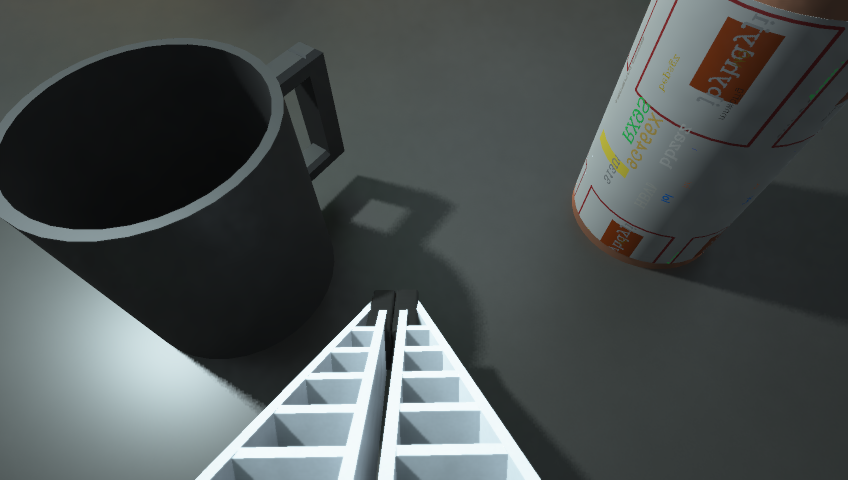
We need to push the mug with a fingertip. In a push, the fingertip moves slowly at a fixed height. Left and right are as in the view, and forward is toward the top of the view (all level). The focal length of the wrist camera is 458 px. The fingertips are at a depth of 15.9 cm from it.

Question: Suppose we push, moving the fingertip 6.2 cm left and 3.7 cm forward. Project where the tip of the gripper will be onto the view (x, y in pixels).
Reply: (241, 222)

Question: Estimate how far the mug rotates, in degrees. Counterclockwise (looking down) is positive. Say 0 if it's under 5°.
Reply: 0
